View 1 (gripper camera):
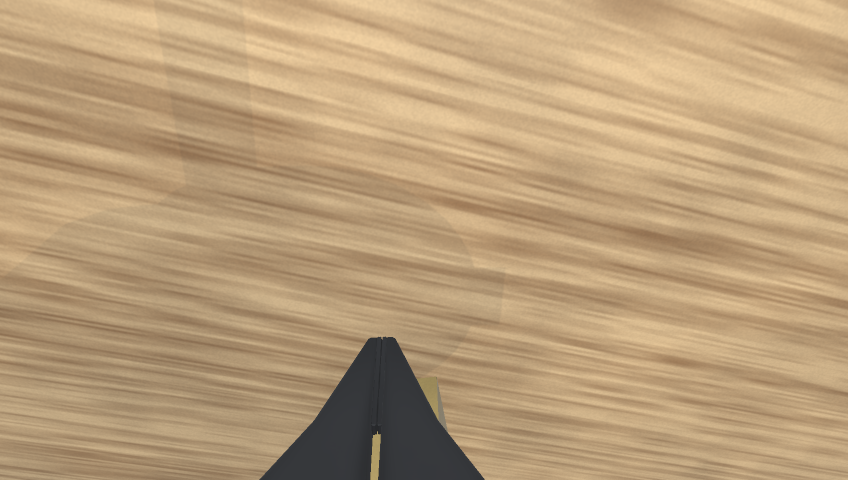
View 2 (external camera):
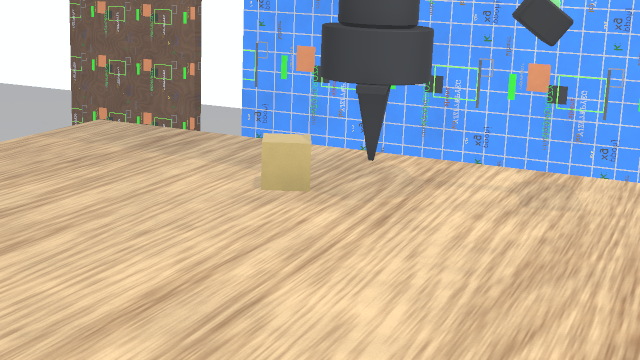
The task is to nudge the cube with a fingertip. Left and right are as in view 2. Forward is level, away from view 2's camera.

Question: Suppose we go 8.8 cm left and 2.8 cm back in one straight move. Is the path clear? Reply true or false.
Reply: false
